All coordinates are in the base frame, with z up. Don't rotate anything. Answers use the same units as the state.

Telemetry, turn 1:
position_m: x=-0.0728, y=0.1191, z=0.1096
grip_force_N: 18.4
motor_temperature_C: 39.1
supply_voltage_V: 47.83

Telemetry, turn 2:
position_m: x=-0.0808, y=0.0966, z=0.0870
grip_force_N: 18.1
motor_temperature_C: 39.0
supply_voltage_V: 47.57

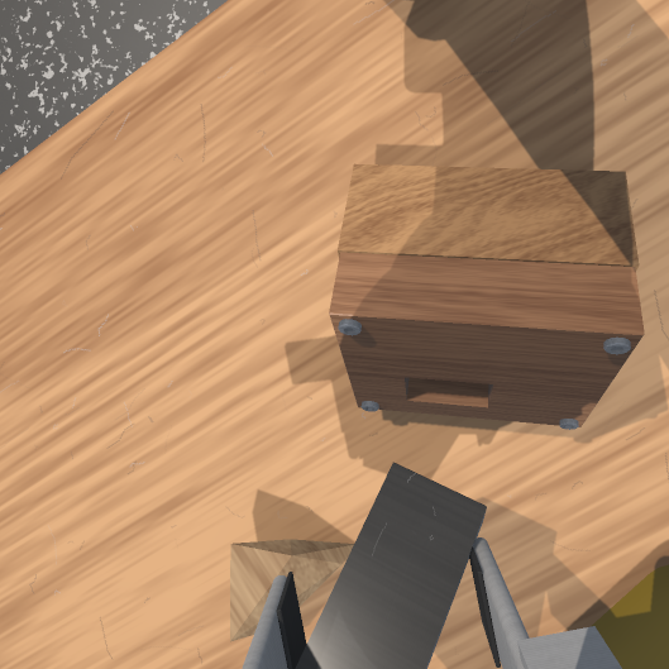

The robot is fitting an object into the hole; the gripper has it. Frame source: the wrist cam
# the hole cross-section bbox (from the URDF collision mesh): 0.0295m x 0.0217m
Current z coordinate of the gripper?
0.0870 m

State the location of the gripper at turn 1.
x=-0.0728, y=0.1191, z=0.1096

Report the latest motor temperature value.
39.0 C

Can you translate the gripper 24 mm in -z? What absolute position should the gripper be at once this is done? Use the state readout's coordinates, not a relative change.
x=-0.0808, y=0.0966, z=0.0630
